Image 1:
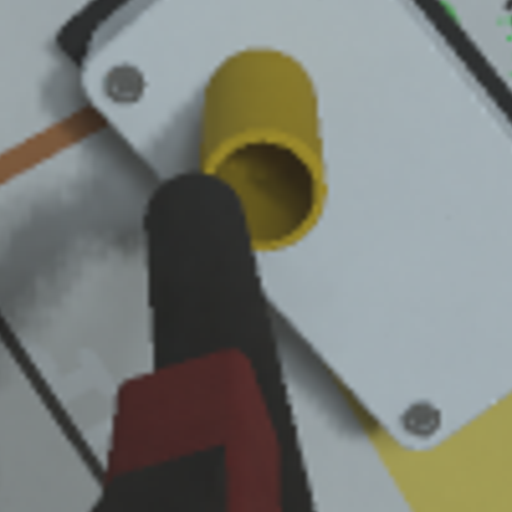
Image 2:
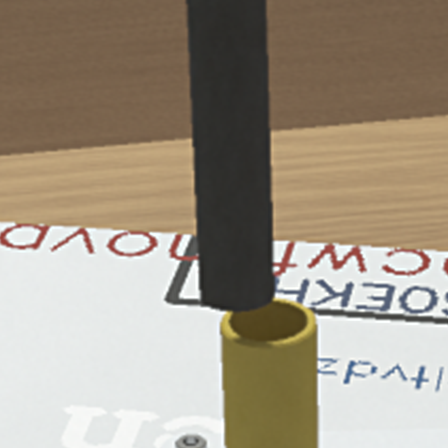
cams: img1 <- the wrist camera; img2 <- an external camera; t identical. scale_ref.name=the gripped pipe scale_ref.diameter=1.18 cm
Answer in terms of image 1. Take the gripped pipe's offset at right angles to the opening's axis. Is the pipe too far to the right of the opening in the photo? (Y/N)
N

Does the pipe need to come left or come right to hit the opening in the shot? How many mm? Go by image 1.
Right, 7.9 mm

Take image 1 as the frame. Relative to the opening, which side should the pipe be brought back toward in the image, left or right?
Right

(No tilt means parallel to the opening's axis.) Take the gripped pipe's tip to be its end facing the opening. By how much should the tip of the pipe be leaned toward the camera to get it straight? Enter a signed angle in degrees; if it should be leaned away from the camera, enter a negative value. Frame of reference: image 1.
4°

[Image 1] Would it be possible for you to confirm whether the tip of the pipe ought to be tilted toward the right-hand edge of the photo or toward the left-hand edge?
It ought to be tilted toward the right-hand edge.

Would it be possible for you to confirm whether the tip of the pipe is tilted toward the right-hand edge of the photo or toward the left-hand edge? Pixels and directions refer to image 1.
It is tilted toward the left-hand edge.

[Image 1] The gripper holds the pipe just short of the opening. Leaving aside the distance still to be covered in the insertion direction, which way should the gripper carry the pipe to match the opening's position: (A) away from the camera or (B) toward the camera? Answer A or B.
B
